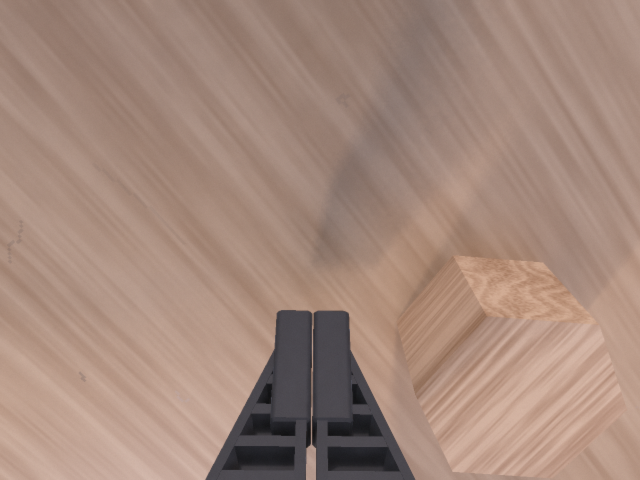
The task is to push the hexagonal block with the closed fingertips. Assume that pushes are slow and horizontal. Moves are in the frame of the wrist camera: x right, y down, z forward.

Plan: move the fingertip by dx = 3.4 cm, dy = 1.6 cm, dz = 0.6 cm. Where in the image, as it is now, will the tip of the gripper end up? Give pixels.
[477, 398]

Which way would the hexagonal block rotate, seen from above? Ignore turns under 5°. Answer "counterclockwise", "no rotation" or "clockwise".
counterclockwise
